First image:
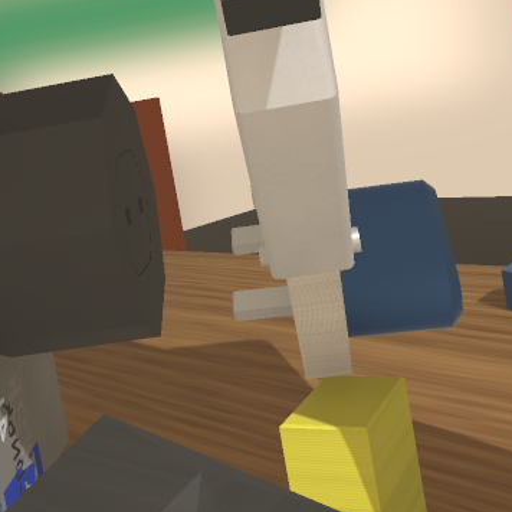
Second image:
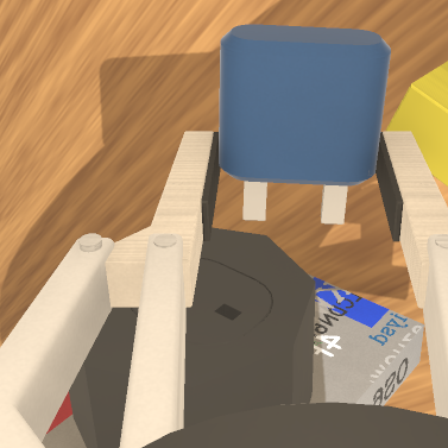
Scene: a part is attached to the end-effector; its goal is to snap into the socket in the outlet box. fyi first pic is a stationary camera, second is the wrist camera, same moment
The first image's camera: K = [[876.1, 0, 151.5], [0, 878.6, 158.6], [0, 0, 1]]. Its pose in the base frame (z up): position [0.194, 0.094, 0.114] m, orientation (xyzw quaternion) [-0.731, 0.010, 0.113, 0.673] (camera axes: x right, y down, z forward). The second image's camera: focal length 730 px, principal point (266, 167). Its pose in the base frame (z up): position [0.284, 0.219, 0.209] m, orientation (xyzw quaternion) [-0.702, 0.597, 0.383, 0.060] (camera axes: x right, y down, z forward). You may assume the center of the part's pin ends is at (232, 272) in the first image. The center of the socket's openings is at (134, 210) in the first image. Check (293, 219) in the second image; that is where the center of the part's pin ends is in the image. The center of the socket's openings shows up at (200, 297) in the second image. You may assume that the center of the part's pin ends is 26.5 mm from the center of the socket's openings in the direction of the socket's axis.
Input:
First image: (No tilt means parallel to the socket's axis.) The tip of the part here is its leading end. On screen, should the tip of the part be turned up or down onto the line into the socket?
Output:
down
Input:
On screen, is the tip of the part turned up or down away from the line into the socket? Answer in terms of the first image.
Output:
up
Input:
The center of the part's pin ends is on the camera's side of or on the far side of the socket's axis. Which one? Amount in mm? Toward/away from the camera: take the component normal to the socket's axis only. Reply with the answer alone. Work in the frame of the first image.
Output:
Camera's side, 17.9 mm
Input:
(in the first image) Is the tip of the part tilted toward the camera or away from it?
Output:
away
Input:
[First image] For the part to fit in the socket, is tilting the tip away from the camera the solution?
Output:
No
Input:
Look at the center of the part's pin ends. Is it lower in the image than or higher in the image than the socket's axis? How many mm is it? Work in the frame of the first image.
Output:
Lower, 20.9 mm
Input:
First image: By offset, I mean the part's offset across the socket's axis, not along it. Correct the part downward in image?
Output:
No
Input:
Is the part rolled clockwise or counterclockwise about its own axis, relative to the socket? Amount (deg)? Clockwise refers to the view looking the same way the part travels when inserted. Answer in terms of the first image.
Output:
Counterclockwise, 37°
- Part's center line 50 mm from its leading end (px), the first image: (430, 250)
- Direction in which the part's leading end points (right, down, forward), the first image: [-0.97, 0.14, 0.19]
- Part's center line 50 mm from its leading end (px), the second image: (305, 50)
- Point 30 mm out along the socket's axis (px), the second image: (194, 211)
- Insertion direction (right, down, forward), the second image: [0.01, 0.88, 0.47]
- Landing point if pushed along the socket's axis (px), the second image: (292, 294)
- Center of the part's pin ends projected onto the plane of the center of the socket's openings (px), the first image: (134, 287)
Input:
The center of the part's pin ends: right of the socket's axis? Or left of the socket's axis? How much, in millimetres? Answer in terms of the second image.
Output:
Right, 27.5 mm
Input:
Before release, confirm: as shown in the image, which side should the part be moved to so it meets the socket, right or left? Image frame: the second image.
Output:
Left
